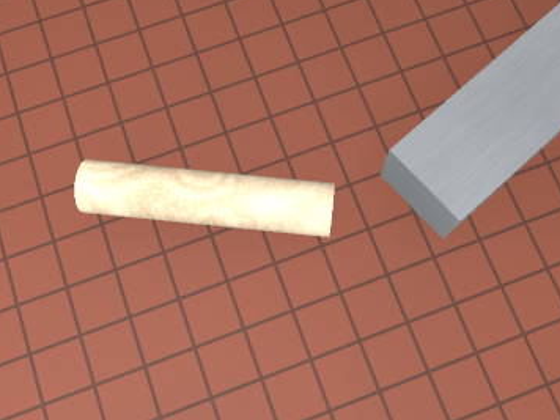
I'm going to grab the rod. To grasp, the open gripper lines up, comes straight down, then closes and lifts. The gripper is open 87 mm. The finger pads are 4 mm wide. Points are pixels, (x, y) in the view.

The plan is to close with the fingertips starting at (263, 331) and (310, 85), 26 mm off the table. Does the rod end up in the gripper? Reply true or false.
false
